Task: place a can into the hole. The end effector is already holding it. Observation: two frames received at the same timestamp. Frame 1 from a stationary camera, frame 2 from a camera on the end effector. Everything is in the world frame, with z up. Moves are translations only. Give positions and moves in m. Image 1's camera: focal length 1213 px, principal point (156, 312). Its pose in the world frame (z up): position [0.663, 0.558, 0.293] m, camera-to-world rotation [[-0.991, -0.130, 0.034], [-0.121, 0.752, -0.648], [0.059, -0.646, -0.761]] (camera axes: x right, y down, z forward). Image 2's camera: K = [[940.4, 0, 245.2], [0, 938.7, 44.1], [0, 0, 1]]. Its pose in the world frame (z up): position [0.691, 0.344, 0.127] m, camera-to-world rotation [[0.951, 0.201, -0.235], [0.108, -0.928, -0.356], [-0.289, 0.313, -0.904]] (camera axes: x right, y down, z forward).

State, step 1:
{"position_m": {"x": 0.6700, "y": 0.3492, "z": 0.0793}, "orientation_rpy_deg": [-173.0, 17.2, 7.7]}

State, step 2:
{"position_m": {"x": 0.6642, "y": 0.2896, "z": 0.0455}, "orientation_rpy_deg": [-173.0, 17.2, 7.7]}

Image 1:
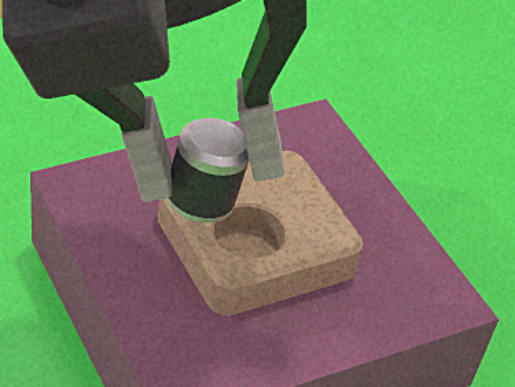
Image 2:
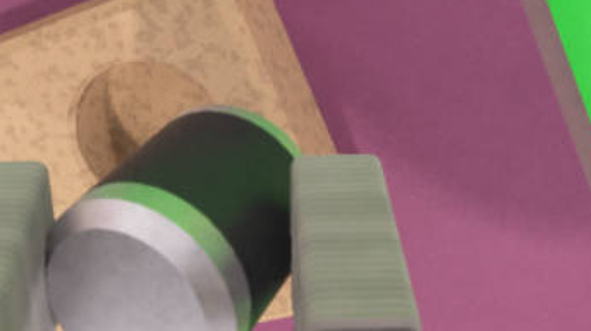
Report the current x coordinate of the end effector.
0.6642
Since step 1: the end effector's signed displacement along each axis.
{"x": -0.0058, "y": -0.0596, "z": -0.0338}
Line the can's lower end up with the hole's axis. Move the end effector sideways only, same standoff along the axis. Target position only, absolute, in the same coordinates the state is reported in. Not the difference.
{"x": 0.6469, "y": 0.2842, "z": 0.0455}
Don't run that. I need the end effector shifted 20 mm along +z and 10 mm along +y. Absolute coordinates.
{"x": 0.6642, "y": 0.2996, "z": 0.0655}
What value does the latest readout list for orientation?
[-173.0, 17.2, 7.7]
